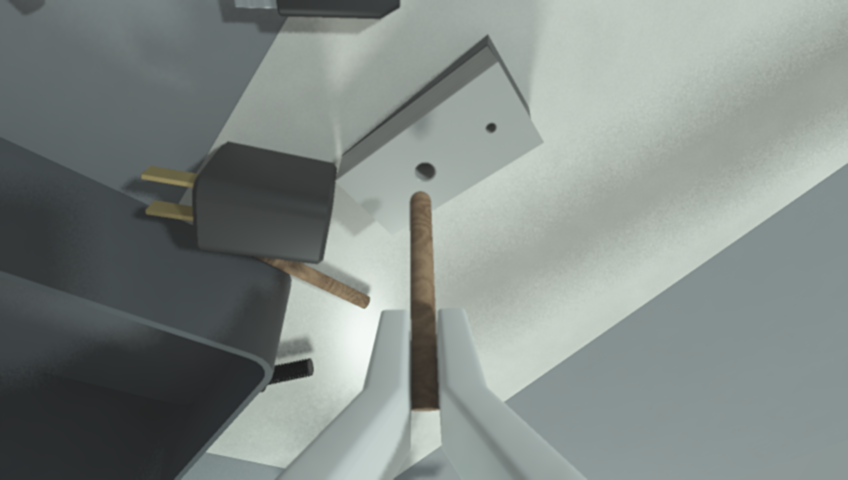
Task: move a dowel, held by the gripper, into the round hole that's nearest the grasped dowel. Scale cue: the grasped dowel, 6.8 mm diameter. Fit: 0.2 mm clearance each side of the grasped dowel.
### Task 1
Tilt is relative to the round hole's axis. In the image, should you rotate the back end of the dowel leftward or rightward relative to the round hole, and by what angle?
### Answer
Rightward, 2°
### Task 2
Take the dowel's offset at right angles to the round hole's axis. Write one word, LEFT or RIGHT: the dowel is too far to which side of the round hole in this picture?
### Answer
LEFT
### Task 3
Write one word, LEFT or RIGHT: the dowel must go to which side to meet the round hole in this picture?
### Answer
RIGHT
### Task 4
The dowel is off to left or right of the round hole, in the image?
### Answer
Left
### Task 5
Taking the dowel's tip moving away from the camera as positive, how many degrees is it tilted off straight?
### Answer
-20°
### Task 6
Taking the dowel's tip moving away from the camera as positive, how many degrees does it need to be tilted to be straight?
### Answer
20°
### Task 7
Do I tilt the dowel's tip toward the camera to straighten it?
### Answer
No.
